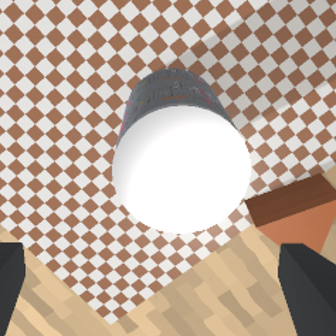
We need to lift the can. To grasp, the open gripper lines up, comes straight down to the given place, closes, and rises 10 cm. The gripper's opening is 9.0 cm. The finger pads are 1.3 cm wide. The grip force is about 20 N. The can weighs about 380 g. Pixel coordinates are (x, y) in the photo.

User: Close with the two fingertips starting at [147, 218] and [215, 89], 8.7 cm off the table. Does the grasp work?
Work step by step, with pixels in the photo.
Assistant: Way in: clear.
The fingers overlap it by 2.3 cm from their tips.
Width at the pads: 7.3 cm
Once gripped, the pads press on it head-on.
Weight: about 380 g
Center of mass: [176, 137], 0.1 cm horizontally from the middle of where it's gripped
The pads can hold that.
Answer: Yes
